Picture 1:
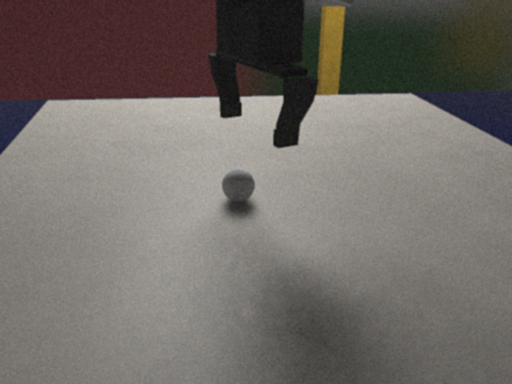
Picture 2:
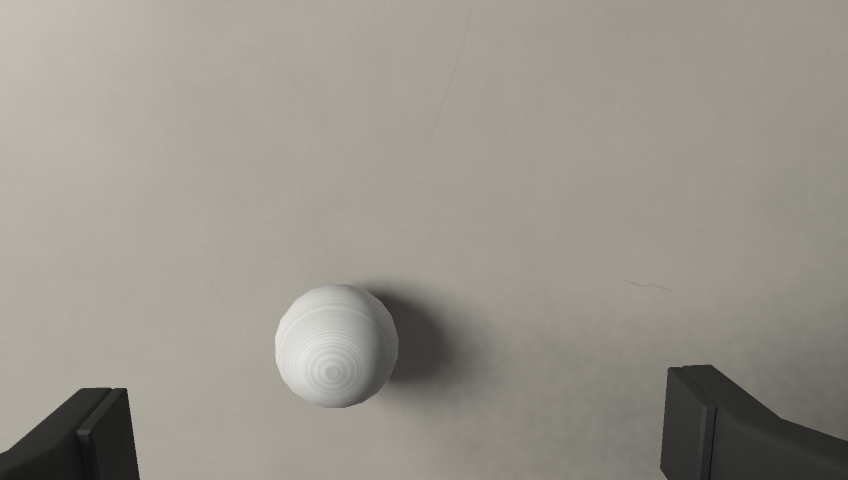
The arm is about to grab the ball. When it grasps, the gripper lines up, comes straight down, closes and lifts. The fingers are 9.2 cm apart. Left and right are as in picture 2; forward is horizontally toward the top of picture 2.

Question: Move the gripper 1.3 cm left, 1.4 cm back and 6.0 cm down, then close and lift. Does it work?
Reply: Yes
